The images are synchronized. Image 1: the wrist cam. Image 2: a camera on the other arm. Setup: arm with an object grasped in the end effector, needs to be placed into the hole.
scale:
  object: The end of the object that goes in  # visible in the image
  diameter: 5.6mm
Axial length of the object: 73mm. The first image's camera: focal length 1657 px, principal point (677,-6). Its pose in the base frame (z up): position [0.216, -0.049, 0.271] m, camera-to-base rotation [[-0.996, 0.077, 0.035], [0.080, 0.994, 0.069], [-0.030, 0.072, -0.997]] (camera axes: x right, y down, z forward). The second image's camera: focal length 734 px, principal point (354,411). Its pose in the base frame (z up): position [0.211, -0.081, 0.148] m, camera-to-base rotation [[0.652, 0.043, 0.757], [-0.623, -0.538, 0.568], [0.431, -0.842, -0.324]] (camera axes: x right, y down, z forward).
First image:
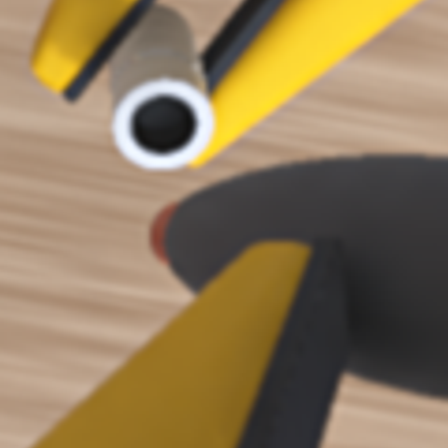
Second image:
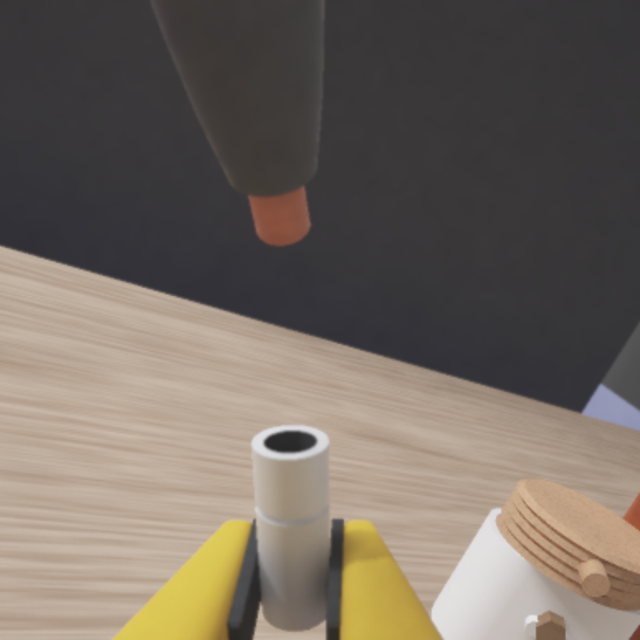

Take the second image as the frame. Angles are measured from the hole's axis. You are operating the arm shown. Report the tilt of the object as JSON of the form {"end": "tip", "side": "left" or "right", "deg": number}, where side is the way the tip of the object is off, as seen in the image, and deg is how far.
{"end": "tip", "side": "right", "deg": 7}

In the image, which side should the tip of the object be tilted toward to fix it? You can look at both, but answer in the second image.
Left

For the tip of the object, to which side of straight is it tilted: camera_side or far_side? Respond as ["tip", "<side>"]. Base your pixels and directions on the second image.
["tip", "far_side"]

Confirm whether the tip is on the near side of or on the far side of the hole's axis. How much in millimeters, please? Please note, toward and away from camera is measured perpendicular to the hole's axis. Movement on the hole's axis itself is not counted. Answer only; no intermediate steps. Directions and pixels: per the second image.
0 mm

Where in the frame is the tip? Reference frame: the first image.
(180,234)

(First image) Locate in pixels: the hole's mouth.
(163,125)

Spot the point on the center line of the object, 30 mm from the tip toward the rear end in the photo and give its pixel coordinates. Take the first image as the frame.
(354,260)

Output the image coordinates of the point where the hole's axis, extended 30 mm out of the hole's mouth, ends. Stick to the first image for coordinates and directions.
(185,262)

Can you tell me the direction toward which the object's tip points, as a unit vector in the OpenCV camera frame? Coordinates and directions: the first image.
[-0.64, 0.05, 0.77]

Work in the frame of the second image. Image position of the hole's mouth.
(290,441)

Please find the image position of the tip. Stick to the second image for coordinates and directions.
(283,229)

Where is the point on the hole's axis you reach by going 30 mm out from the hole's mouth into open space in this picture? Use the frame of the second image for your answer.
(280,179)

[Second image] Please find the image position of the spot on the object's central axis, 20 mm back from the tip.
(246,35)

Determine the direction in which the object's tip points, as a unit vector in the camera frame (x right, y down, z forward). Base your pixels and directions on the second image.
[0.08, 0.63, 0.77]

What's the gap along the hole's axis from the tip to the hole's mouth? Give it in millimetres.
25 mm

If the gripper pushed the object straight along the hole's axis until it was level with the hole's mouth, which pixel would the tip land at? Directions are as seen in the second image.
(291,441)

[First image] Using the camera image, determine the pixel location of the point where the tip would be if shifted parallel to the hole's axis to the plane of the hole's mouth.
(162,123)

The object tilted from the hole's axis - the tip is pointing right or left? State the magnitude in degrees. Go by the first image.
Left, 22°

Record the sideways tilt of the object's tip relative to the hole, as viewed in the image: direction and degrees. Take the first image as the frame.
Left, 22°
